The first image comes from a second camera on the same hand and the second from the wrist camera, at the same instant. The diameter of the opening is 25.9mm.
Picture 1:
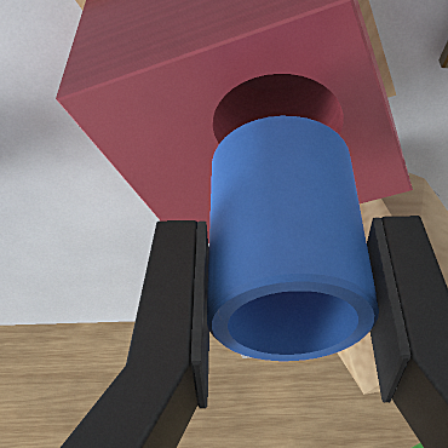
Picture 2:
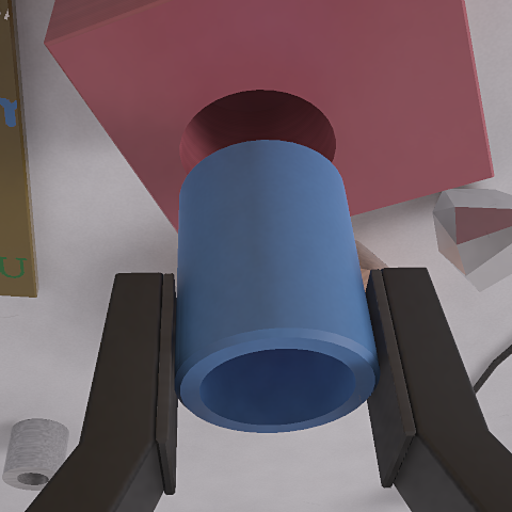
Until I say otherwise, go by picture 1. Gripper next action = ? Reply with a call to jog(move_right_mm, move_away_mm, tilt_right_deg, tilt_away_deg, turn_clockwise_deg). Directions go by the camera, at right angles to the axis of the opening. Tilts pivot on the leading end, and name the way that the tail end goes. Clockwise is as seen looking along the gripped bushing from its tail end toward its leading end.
jog(0.0, 0.0, 0, 0, 0)
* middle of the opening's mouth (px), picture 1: [278, 125]
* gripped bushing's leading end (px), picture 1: [281, 166]
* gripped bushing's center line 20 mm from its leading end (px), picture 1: [288, 257]
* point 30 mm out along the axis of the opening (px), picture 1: [288, 251]
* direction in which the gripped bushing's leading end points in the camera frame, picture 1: [-0.04, -0.72, 0.69]
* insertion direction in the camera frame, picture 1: [-0.04, -0.73, 0.69]
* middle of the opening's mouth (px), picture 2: [257, 152]
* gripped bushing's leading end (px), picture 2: [262, 201]
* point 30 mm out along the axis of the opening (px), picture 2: [269, 301]
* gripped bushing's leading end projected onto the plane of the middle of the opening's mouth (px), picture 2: [258, 152]
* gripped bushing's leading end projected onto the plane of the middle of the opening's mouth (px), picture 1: [277, 125]
